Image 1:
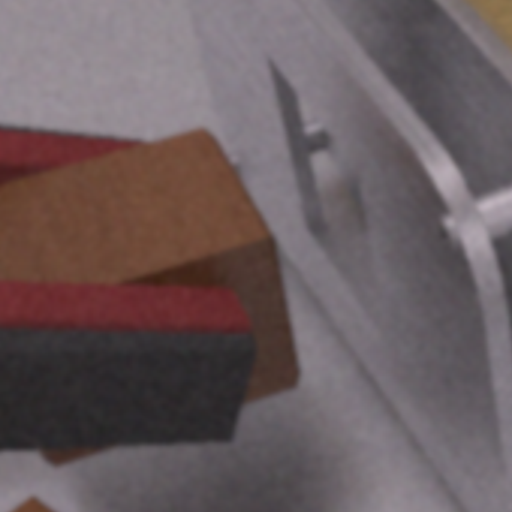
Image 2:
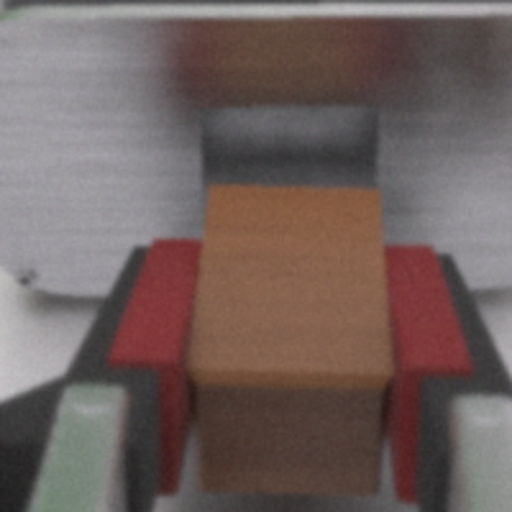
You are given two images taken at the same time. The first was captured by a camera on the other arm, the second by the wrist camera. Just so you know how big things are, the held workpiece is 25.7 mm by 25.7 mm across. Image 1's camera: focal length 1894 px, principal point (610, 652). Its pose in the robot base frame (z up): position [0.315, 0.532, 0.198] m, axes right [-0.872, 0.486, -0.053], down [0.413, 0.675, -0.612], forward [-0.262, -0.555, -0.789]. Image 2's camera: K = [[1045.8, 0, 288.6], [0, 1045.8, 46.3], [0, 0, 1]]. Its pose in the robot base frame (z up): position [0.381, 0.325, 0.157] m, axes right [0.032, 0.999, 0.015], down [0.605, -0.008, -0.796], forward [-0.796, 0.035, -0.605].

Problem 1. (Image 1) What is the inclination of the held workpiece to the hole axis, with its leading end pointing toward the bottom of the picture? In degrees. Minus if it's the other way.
+4
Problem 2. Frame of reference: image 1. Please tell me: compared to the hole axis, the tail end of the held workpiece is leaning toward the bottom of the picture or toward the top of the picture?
up
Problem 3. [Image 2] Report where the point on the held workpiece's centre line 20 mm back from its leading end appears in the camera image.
(290, 342)
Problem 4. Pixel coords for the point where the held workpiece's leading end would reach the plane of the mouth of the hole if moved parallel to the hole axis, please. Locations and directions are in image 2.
(290, 191)
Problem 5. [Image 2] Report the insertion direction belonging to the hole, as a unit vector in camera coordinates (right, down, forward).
[-0.03, -0.60, 0.80]
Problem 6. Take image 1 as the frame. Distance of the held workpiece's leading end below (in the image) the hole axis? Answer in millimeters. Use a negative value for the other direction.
+3.2
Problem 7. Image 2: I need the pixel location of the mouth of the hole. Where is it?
(290, 173)
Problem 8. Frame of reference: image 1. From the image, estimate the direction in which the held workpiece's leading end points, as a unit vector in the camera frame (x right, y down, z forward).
[0.90, -0.35, 0.26]
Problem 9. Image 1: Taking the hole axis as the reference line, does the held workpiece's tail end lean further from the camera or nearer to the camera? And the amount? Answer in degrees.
further, 1°
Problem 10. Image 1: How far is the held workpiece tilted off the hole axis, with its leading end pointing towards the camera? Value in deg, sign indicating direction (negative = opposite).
+1
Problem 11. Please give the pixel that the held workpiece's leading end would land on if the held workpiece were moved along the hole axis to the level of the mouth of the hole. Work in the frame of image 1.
(335, 226)
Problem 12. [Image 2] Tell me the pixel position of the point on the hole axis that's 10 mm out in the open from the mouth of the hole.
(292, 218)
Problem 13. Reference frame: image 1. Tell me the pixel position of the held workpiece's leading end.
(259, 255)
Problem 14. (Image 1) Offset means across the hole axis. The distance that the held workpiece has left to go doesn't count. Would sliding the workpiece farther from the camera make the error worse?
Yes
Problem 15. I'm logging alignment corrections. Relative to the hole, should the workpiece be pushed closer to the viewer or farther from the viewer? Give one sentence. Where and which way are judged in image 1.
It should be pushed closer to the viewer.
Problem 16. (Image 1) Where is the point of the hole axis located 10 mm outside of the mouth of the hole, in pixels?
(261, 228)
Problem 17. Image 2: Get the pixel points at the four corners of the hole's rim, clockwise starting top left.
(198, 107), (384, 105), (372, 233), (204, 236)
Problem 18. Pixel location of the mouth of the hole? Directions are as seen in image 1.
(329, 201)
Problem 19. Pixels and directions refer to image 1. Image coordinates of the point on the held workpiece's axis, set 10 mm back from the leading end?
(188, 277)
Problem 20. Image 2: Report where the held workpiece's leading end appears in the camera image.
(293, 242)
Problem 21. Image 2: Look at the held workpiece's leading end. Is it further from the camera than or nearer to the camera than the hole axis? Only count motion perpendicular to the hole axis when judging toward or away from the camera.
further
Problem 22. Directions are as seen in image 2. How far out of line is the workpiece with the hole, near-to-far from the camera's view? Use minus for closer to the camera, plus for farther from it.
+4.0 mm
